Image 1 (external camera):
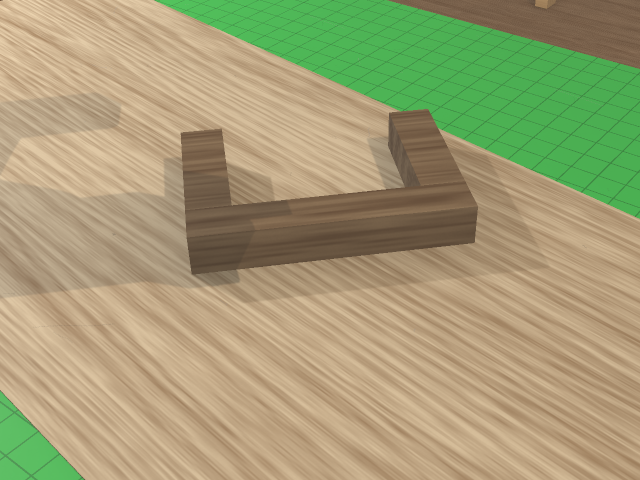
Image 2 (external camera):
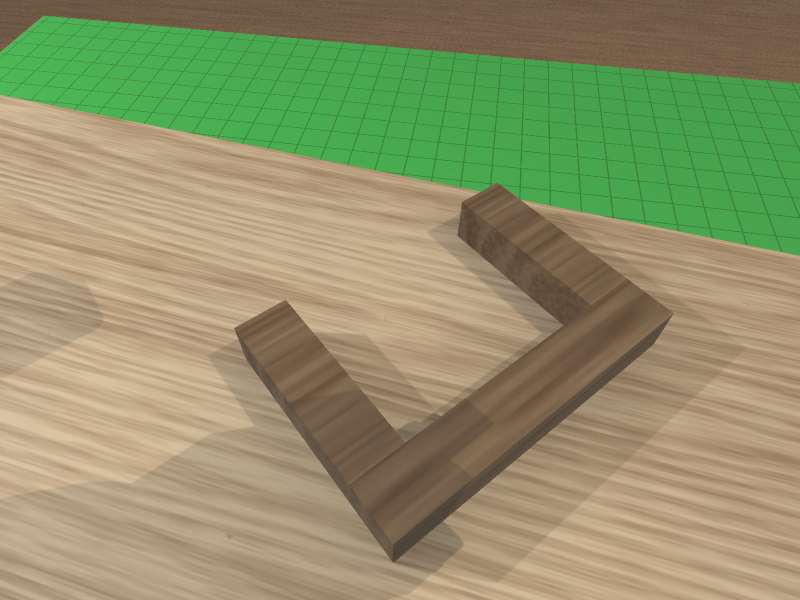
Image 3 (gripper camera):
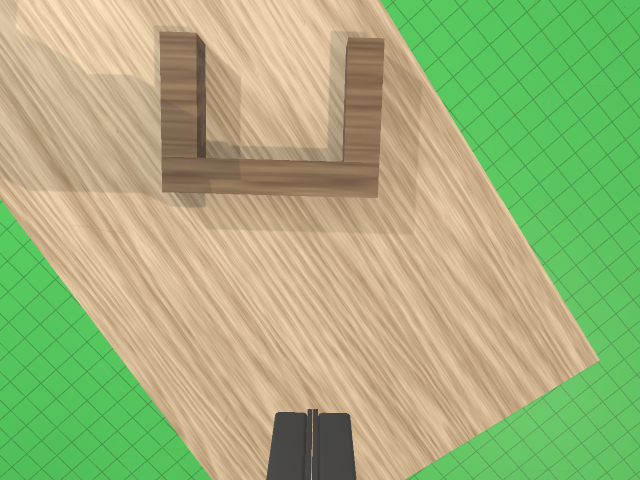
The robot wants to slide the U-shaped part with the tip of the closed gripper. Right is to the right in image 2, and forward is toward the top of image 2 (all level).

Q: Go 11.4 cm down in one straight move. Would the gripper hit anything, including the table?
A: No
